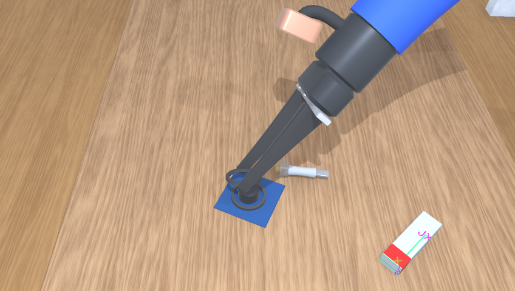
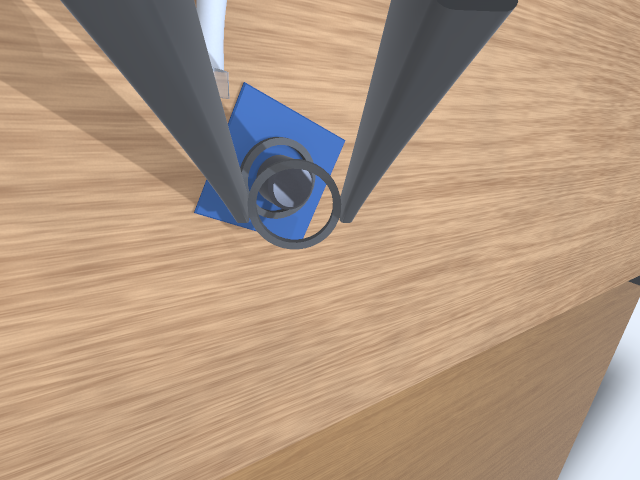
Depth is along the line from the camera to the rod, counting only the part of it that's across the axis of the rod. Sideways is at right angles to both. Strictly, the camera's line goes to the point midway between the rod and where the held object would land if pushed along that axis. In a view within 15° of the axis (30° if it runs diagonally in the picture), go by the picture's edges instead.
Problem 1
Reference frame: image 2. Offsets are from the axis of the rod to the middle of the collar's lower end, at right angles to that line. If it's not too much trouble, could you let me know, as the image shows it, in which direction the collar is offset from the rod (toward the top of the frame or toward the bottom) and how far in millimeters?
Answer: Toward the bottom of the frame, 7.5 mm
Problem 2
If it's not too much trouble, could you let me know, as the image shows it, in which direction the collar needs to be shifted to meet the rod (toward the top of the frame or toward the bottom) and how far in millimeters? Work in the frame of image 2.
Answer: Toward the top of the frame, 7.5 mm
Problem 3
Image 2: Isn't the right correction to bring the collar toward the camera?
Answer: No
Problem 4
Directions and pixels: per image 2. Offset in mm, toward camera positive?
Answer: 0.9 mm
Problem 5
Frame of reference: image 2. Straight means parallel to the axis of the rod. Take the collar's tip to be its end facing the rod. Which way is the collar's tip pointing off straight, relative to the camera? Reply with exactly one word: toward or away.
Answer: away
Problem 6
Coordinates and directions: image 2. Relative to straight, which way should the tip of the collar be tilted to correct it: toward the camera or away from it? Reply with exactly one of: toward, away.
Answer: toward
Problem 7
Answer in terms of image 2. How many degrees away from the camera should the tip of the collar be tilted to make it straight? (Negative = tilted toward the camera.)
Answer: -24°
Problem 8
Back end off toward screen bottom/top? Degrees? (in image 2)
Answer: Toward screen bottom, 15°
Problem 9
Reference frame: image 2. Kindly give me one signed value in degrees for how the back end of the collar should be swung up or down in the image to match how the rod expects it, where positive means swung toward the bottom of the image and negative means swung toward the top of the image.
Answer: -15°
